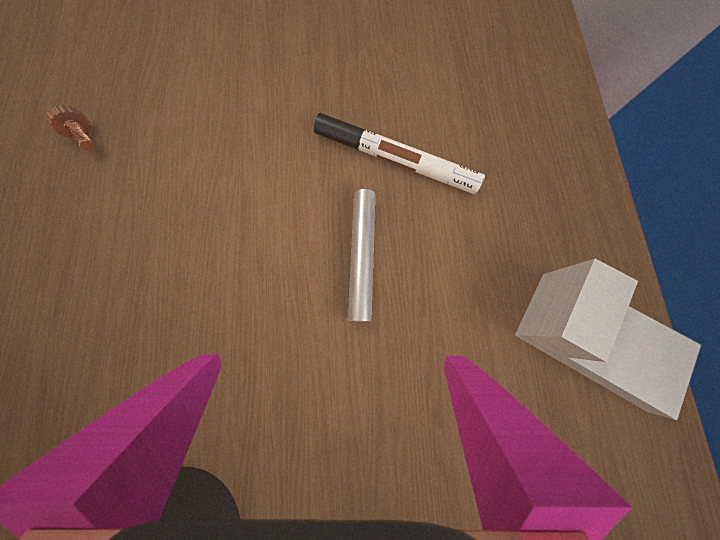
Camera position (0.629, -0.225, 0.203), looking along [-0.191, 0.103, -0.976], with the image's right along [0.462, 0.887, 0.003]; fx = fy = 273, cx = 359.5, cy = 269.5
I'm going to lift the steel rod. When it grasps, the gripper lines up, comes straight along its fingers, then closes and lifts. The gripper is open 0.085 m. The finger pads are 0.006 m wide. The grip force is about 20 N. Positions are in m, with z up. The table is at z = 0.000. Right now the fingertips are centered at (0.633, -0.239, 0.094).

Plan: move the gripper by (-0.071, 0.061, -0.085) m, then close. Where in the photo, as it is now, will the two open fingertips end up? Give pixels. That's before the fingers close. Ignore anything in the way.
(317, 221) and (430, 221)

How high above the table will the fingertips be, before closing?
0.010 m

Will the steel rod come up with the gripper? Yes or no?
Yes

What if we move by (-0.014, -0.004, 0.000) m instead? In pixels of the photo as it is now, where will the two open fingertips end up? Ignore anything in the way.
(196, 331) and (416, 332)

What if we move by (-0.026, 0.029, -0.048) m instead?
(292, 284) and (438, 285)

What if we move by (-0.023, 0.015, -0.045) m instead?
(270, 299) and (422, 300)

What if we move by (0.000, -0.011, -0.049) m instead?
(245, 360) and (400, 360)

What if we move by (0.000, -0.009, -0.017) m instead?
(220, 365) and (415, 366)
